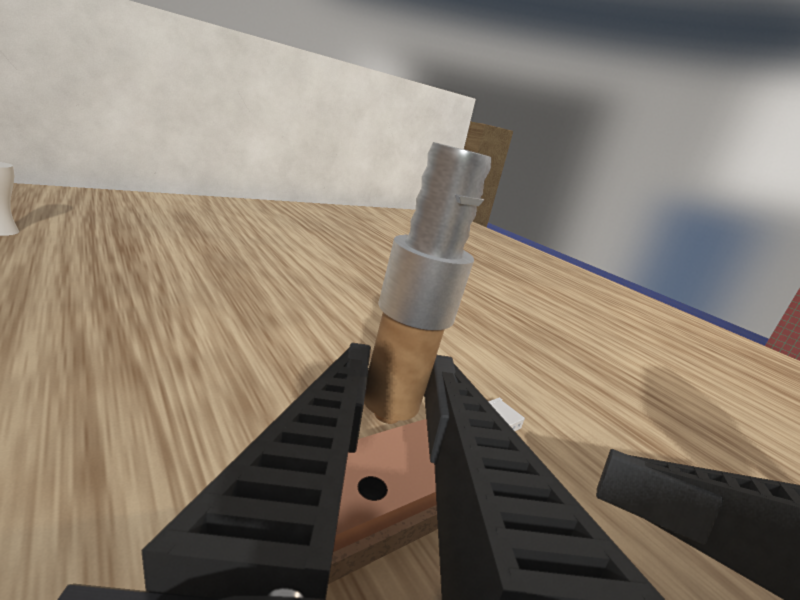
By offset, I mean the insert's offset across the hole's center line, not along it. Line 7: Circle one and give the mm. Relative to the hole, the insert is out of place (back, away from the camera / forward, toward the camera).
Back, away from the camera, 8.8 mm
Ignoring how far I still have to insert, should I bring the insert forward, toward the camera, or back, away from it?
I should bring it forward.
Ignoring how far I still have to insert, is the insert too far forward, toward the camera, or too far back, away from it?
It's too far back.
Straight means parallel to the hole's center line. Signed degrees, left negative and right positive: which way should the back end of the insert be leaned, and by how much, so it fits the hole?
-3°
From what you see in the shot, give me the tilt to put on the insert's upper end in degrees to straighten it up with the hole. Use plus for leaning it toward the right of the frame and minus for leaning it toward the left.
-3°
